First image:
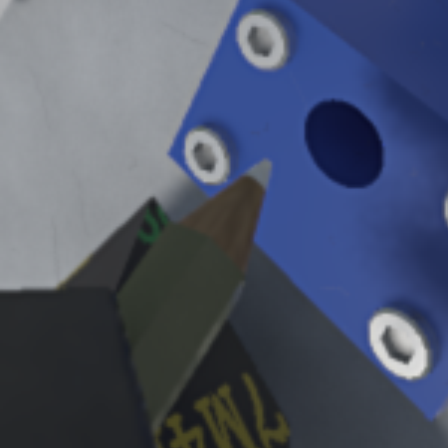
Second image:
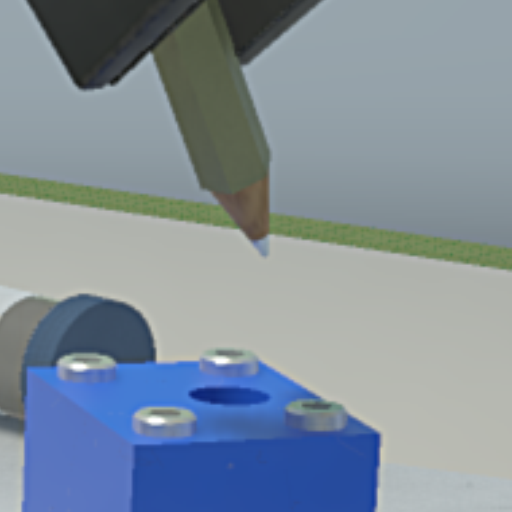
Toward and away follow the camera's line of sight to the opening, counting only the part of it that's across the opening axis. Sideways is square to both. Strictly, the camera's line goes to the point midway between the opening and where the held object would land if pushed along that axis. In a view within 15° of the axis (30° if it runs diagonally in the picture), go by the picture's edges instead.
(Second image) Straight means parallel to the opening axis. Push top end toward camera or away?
away
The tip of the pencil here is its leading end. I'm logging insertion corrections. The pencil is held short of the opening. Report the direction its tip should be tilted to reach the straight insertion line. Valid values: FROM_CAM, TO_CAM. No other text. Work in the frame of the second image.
TO_CAM
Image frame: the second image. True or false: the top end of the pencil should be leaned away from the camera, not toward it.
True
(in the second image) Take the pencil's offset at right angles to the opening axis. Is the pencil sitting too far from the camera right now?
Yes
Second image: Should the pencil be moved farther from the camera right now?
No
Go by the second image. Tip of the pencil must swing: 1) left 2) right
1
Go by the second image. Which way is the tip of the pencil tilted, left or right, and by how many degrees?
Right, 19 degrees
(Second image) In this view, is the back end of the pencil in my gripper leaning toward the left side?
Yes
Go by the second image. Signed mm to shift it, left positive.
3.2 mm
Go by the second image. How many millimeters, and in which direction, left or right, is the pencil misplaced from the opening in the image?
3.2 mm, right
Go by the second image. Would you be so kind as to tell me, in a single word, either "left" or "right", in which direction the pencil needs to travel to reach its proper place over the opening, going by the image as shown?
left
